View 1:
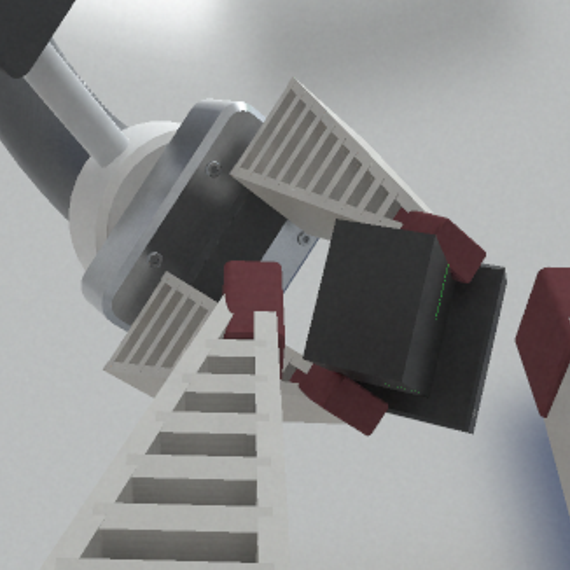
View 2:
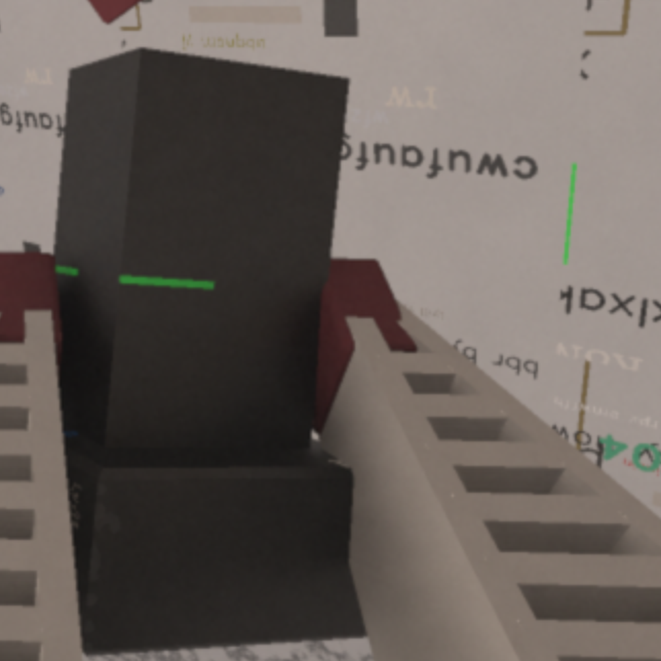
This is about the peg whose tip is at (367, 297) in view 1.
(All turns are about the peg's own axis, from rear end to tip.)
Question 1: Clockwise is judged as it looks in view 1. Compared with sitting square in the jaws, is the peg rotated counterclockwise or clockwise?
Counterclockwise
